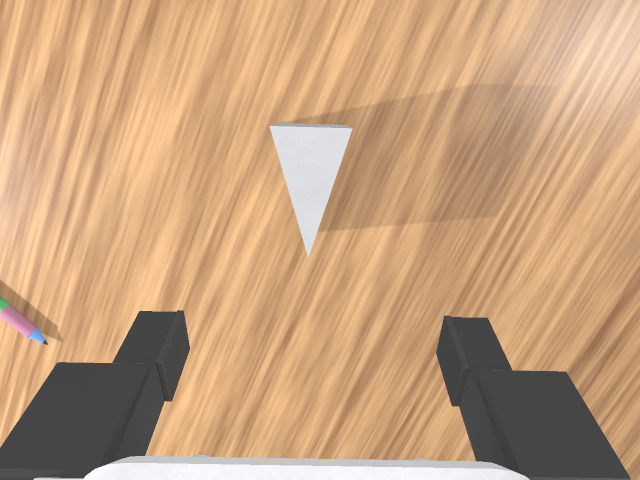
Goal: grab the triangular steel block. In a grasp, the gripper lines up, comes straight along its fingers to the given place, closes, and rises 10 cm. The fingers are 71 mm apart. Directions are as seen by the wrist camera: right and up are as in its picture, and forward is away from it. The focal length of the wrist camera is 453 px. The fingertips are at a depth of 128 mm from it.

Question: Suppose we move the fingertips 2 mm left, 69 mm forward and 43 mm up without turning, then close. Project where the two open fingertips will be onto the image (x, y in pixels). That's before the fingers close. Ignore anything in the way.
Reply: [229, 199] and [393, 202]

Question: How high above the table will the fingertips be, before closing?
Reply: 52 mm

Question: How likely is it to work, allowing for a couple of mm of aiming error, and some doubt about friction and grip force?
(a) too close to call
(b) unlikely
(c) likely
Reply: b

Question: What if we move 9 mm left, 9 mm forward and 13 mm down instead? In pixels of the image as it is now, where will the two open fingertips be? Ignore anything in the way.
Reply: [167, 365] and [402, 369]

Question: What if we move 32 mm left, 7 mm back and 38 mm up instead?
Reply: [59, 191] and [327, 197]

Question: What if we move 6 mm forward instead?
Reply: [193, 325] and [434, 330]

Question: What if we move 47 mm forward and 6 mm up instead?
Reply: [223, 289] and [407, 293]

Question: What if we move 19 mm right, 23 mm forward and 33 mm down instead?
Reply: [264, 416] and [478, 420]

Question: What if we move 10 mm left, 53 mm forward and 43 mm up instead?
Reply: [200, 195] and [378, 199]
